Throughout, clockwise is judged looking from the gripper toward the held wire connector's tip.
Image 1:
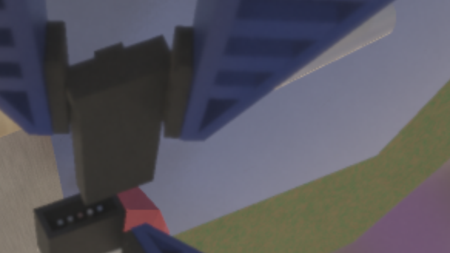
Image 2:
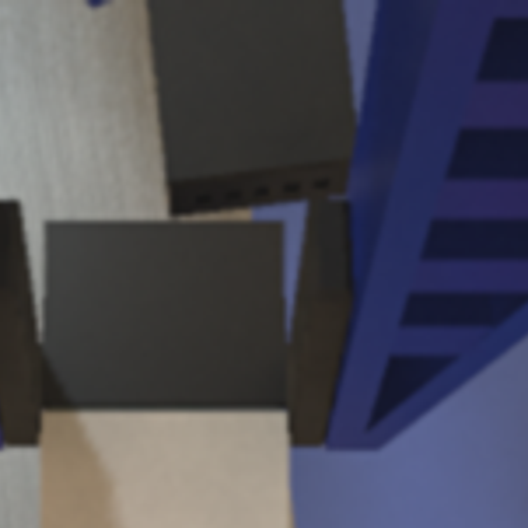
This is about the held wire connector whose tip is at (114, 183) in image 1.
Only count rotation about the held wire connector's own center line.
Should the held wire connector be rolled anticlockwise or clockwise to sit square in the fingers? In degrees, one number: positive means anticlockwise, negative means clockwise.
-24
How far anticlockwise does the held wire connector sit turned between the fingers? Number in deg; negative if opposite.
24
